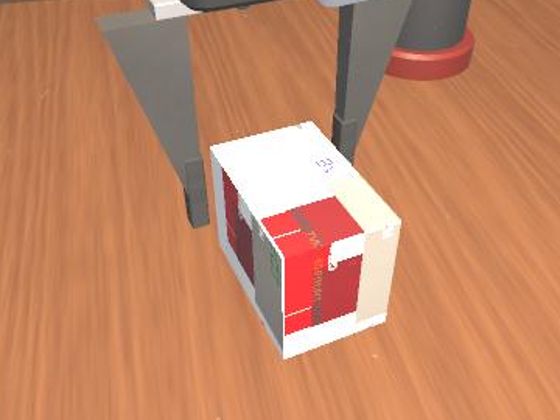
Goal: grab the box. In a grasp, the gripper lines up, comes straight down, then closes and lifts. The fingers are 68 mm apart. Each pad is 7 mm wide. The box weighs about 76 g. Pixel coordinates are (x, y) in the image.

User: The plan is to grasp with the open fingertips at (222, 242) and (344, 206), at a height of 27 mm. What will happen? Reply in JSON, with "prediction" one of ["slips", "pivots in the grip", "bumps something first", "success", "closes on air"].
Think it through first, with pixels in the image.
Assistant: Way in: clear.
The fingers overlap it by 38 mm from their tips.
Width at the pads: 54 mm
Once gripped, the pads press on it head-on.
Weight: about 76 g
Center of mass: (297, 234), 15 mm horizontally from the middle of where it's gripped
The pads can hold that.
Answer: {"prediction": "success"}
